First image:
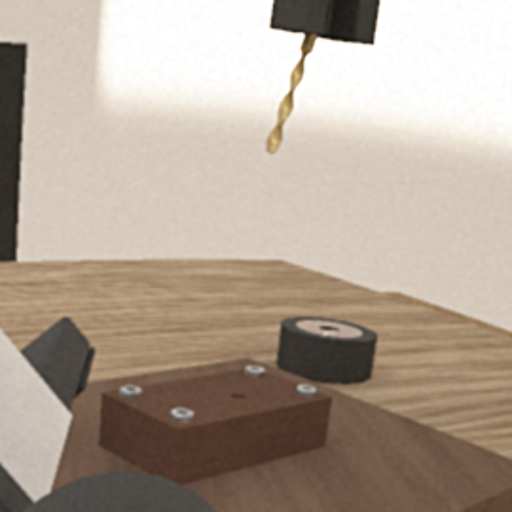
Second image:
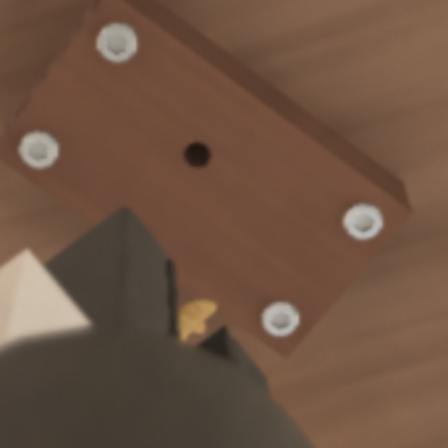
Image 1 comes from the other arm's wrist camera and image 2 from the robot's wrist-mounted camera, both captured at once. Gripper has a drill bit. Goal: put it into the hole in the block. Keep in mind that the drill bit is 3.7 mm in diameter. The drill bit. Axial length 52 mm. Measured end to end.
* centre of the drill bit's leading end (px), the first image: (270,152)
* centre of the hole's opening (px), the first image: (238,396)
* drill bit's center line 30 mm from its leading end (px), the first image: (306,47)
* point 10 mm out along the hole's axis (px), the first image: (242,361)
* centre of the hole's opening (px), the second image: (197,155)
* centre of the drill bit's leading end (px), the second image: (202,311)
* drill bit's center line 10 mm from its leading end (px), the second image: (183,328)
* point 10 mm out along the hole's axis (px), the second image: (195,175)
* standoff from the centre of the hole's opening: 67.3 mm
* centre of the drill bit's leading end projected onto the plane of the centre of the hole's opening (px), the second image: (213,142)
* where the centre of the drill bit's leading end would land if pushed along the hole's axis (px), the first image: (244,399)

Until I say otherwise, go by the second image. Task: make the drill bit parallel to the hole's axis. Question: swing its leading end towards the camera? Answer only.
yes

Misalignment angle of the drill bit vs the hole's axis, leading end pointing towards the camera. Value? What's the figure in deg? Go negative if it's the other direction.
-12

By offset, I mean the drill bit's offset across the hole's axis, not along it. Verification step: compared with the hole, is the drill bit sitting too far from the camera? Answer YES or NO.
NO

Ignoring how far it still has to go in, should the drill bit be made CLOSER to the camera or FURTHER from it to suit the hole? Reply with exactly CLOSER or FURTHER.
FURTHER

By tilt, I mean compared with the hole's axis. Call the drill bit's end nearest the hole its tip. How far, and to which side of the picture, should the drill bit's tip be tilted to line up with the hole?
12° to the left

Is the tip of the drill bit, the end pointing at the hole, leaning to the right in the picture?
Yes

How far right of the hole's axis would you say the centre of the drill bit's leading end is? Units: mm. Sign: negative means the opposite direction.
2.3

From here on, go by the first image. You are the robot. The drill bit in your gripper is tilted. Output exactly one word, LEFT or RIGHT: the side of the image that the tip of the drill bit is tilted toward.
LEFT

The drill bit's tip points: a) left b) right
a

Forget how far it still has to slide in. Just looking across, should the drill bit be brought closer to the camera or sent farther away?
farther away

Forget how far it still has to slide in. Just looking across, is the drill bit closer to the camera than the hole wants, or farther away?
closer
